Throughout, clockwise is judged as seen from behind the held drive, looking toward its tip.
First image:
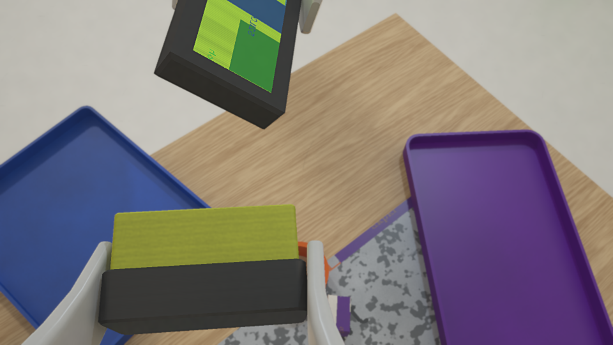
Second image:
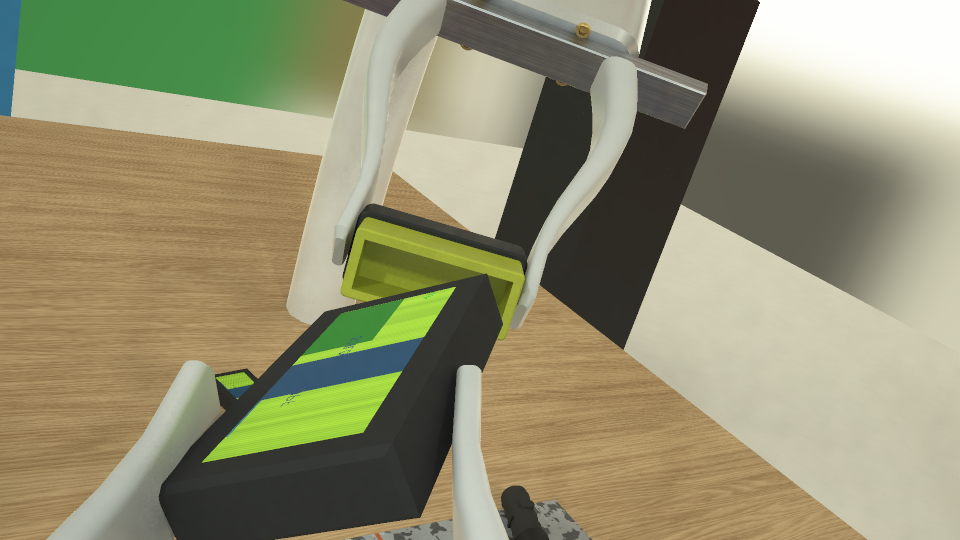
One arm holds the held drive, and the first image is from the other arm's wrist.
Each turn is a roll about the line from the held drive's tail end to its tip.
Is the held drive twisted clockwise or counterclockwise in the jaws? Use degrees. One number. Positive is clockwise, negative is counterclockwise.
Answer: -18
